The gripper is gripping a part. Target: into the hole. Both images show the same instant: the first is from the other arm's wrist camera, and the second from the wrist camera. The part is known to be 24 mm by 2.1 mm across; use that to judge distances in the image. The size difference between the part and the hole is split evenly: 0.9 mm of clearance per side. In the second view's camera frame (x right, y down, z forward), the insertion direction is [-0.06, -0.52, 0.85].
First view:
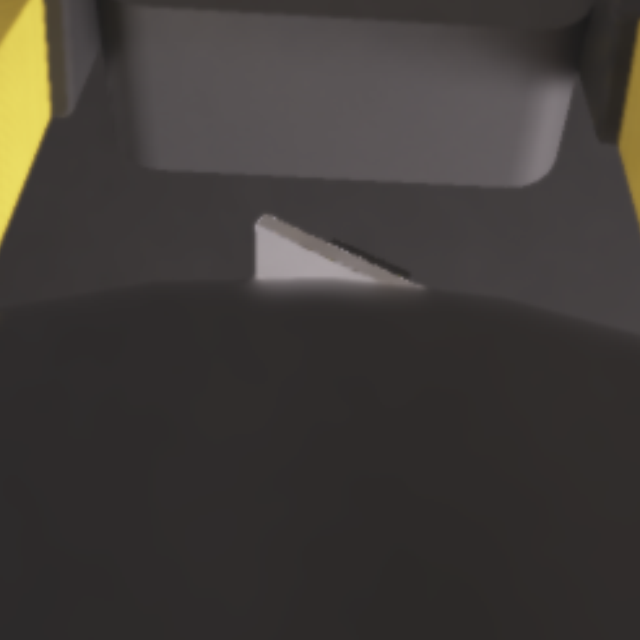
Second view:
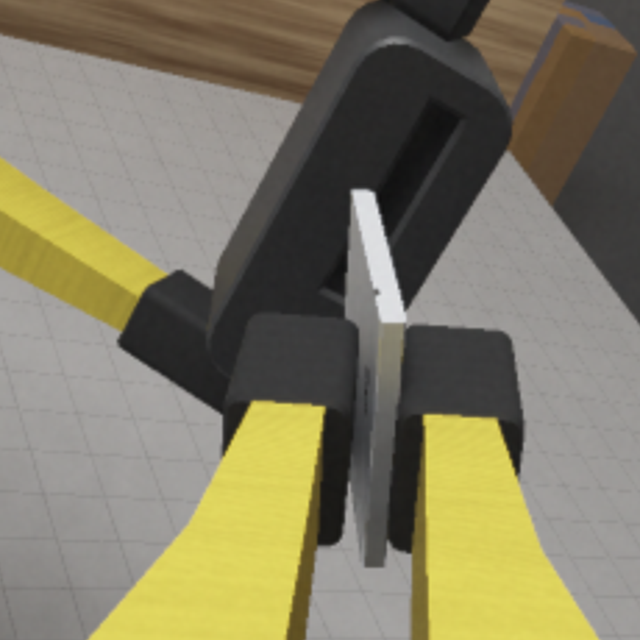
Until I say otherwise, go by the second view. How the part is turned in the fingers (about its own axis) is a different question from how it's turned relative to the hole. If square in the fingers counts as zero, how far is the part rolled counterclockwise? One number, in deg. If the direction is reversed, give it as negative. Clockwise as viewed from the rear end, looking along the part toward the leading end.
0
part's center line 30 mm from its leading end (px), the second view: (381, 440)
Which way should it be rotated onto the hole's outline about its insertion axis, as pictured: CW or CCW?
CW
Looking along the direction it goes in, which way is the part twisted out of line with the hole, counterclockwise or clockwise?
It's twisted 26° counterclockwise out of line.
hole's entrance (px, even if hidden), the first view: (391, 99)
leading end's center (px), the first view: (343, 257)
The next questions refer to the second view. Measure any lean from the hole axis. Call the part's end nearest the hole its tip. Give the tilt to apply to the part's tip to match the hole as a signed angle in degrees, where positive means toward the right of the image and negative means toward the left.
+2°
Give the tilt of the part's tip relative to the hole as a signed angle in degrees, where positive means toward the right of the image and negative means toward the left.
-2°
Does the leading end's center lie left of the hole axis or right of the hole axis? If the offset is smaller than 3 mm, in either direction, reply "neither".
left
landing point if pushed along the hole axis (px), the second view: (347, 223)
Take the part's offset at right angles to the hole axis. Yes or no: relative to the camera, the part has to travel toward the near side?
Yes
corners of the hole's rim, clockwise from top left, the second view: (433, 103), (461, 120), (352, 303), (324, 289)
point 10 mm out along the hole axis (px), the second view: (396, 235)
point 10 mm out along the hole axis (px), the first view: (386, 157)
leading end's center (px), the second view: (355, 302)
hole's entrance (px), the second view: (391, 207)
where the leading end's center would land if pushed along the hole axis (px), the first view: (352, 121)
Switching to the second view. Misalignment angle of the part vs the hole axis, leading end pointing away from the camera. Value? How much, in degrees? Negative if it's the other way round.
-2
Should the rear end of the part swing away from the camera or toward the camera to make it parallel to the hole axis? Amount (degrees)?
toward, 2°
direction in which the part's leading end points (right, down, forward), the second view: [-0.10, -0.53, 0.84]
